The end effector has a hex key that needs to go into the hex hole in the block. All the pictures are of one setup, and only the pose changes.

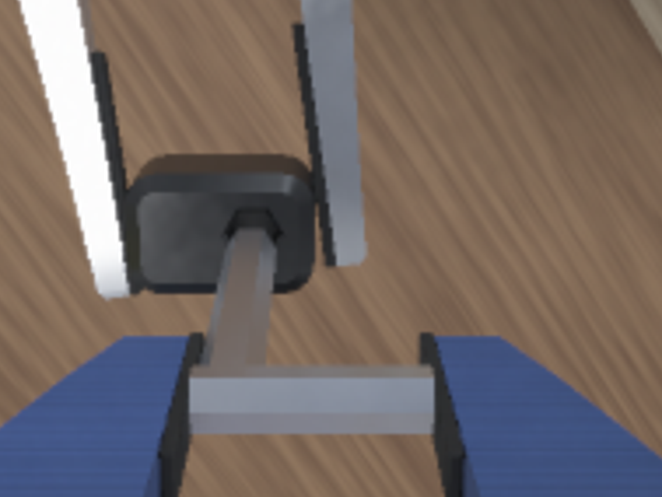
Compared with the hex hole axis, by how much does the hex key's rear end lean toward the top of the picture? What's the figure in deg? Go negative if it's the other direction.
0
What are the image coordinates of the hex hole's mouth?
(253, 236)

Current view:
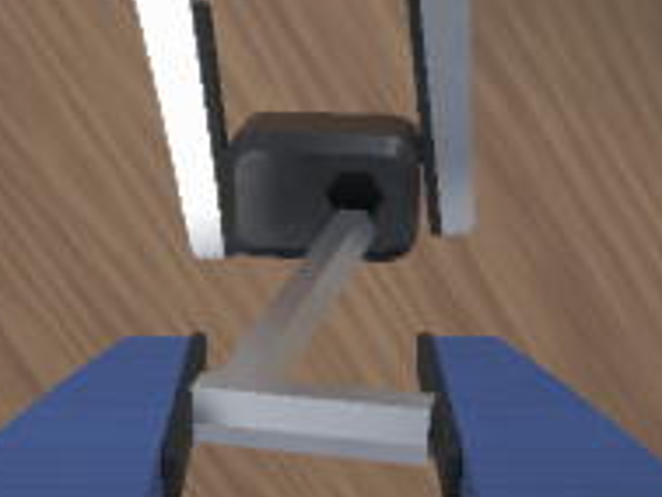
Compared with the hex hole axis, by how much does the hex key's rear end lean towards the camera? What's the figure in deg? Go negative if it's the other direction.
-4
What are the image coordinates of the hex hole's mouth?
(354, 200)

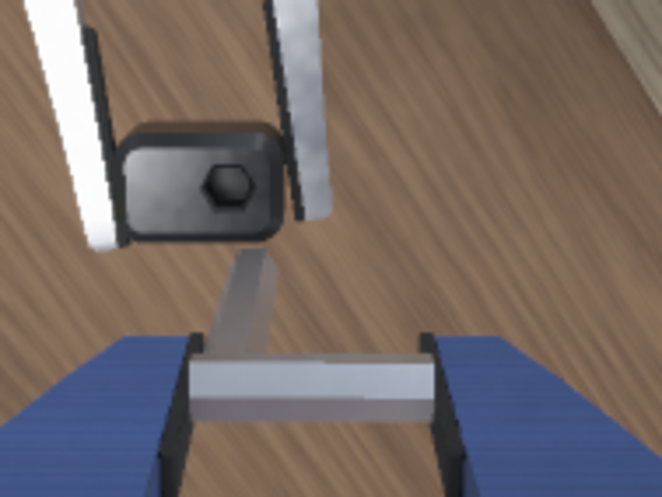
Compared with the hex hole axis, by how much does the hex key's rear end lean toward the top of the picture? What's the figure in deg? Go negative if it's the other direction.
+2
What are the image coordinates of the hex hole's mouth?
(228, 188)

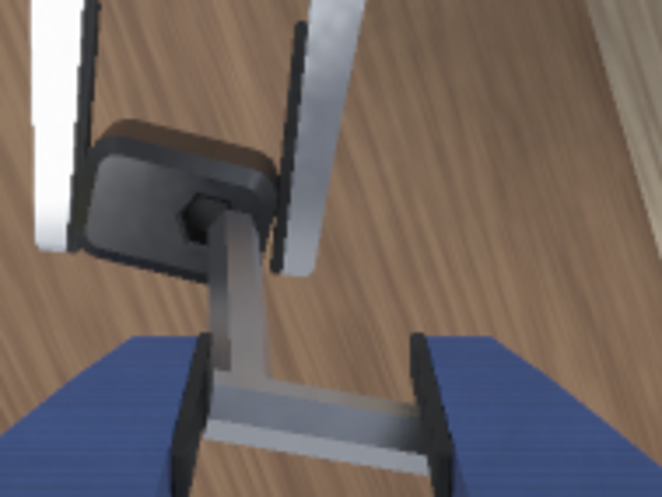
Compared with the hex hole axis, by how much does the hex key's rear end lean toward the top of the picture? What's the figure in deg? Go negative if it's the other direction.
-4
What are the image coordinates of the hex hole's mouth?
(207, 223)

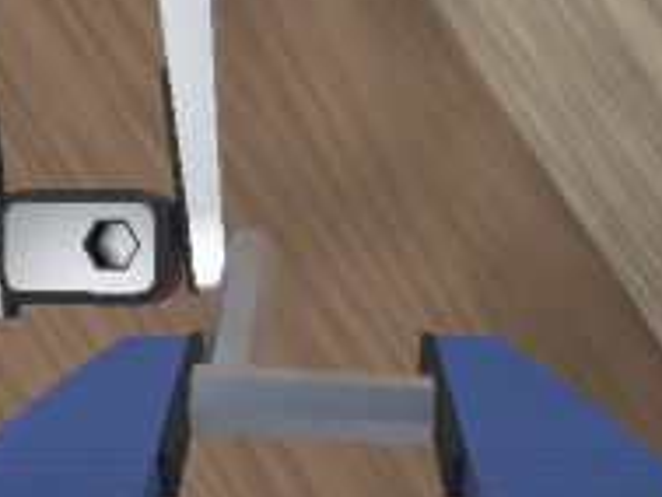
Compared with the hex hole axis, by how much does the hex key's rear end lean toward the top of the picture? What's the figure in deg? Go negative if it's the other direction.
-15
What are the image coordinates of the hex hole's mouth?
(111, 245)

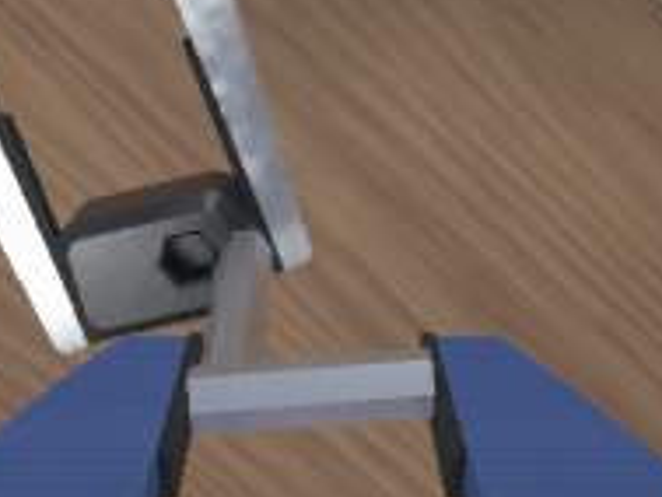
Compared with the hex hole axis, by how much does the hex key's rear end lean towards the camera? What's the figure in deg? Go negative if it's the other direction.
+1
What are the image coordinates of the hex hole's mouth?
(188, 260)

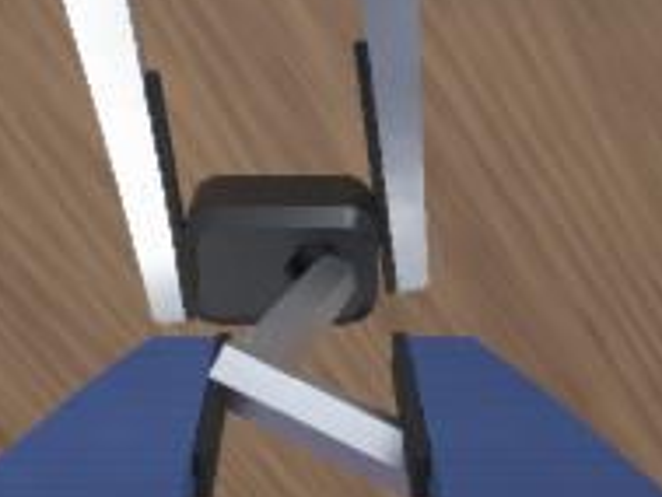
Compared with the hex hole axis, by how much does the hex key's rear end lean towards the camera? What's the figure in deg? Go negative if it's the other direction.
+12
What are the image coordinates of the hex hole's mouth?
(315, 270)
